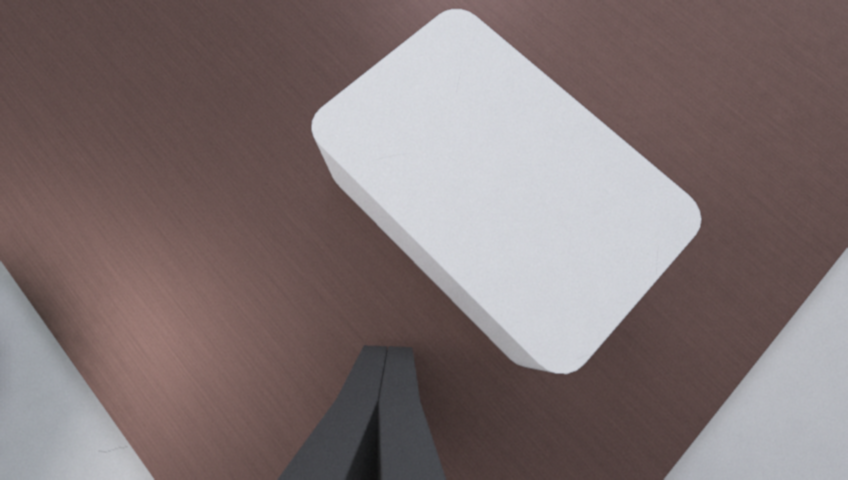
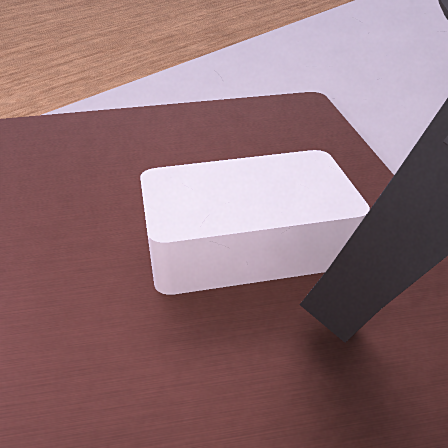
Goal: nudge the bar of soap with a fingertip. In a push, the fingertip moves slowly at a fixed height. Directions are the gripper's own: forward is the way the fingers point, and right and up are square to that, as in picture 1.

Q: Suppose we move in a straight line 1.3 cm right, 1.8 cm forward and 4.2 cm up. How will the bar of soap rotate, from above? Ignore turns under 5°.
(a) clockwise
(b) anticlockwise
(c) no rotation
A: a
